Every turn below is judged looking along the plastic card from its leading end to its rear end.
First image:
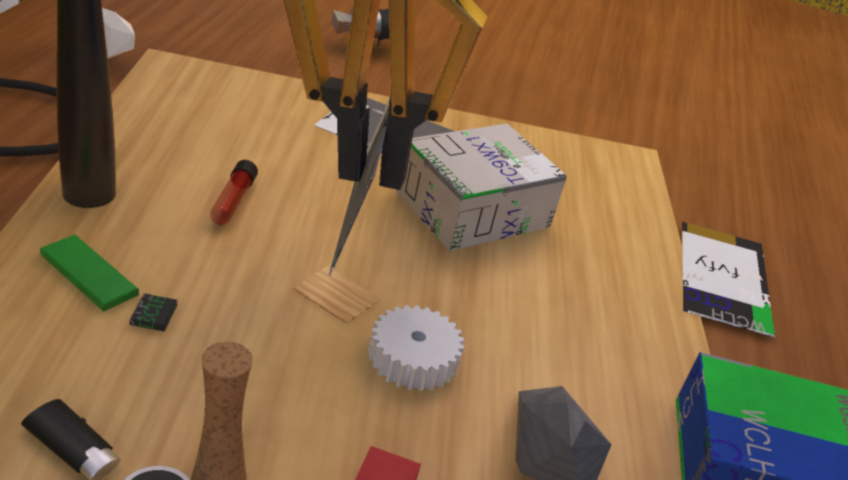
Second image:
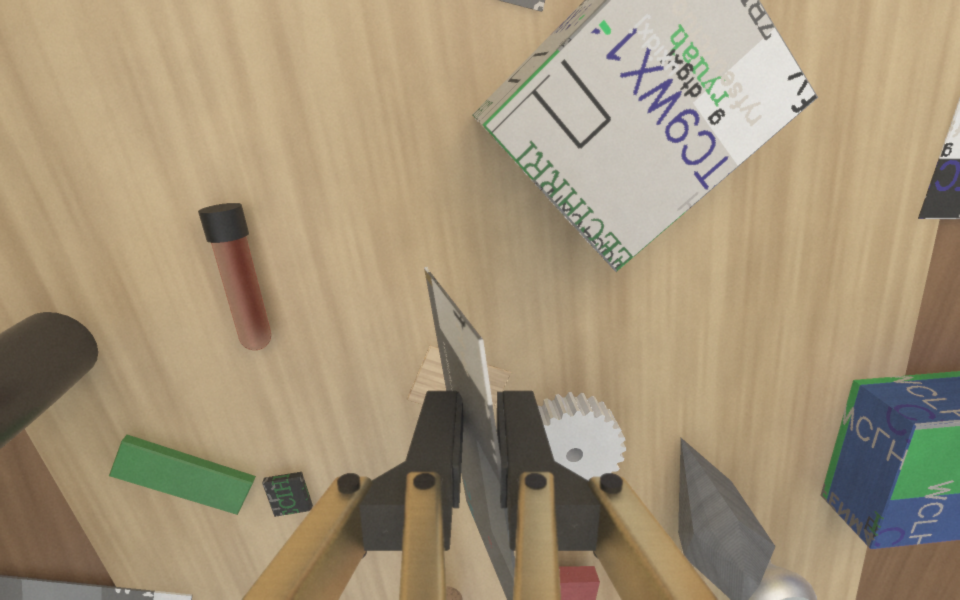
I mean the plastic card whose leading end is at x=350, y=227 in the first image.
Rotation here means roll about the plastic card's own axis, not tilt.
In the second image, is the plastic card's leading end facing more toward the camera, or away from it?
away
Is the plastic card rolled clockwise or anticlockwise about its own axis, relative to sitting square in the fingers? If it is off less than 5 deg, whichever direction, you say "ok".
clockwise
